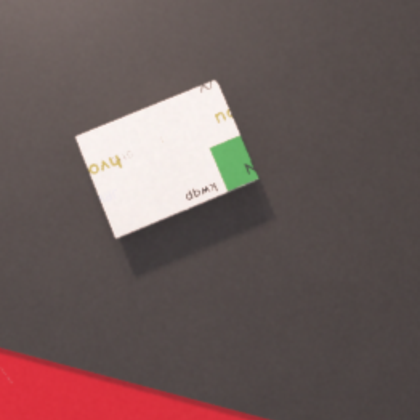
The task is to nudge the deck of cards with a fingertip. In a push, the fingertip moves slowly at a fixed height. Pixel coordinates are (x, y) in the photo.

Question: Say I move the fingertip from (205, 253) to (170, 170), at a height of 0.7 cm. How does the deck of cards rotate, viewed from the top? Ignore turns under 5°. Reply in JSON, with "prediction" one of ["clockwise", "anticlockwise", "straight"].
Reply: {"prediction": "straight"}
